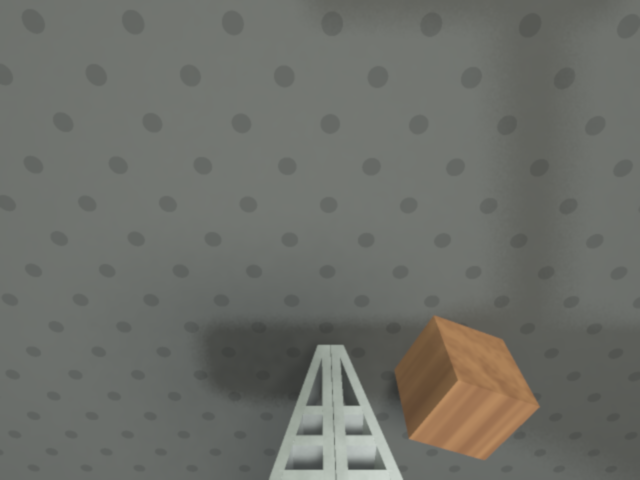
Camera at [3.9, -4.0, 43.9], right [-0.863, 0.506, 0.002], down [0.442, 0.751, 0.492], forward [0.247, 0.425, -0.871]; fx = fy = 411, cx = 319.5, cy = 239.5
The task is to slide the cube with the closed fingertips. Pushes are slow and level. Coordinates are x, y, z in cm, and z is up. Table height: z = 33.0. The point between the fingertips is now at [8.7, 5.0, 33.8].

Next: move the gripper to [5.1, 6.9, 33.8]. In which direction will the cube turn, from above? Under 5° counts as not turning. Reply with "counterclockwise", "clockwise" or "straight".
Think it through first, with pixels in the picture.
The push goes from [330, 357] to [455, 353].
In the picture, it goes mostly right.
The center of mass is at [458, 386]. Projected to the push's height, it's at [453, 372].
The push's line passes above the center of mass.
Pushing right, above the center of mass, turns it clockwise.
Answer: clockwise

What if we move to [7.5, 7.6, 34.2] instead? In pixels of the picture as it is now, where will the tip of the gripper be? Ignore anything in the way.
[399, 399]

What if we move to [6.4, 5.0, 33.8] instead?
[393, 330]

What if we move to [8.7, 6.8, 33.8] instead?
[356, 390]

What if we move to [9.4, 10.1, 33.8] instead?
[379, 445]

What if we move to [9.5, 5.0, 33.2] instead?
[311, 351]
